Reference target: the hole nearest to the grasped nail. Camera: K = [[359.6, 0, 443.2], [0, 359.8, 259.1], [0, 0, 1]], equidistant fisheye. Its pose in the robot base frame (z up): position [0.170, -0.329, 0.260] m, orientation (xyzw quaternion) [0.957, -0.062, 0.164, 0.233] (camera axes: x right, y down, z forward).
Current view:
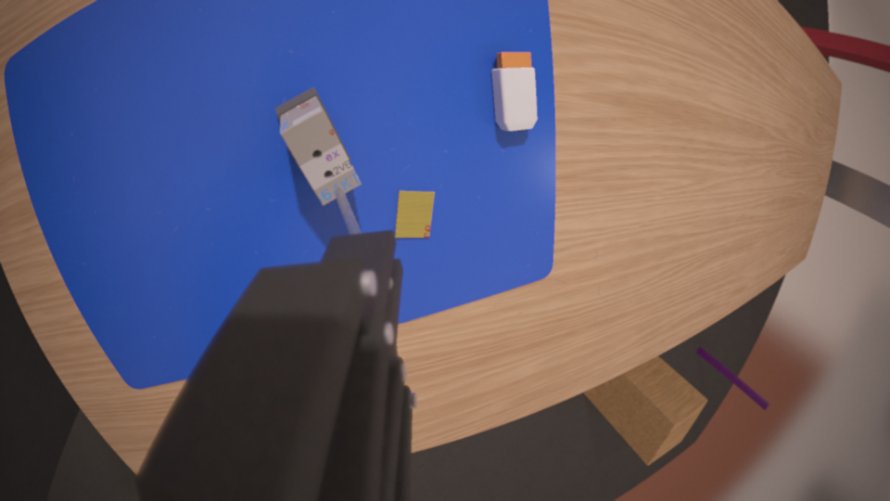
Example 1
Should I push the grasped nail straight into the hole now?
No. Move the grasped nail 2 mm left. Then push it straight in.
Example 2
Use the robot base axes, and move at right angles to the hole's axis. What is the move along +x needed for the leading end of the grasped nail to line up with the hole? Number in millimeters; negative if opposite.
-2
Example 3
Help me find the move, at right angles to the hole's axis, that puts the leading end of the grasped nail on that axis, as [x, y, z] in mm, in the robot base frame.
[-1.8, 0.0, 0.1]
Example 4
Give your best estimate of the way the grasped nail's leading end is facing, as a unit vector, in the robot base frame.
[-0.06, 0.16, -0.99]
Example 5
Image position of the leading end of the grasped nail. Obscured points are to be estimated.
[337, 187]
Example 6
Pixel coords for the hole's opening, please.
[328, 174]
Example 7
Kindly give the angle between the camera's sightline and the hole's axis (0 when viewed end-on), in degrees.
21.7 degrees
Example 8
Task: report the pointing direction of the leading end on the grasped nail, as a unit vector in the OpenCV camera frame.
[-0.40, -0.55, 0.74]
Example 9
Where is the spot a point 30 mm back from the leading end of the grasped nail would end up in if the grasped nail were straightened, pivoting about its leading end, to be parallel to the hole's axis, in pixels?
[349, 218]
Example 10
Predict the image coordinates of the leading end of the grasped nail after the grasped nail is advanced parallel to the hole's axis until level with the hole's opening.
[332, 174]
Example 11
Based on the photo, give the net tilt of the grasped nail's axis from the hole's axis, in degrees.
0.0 degrees
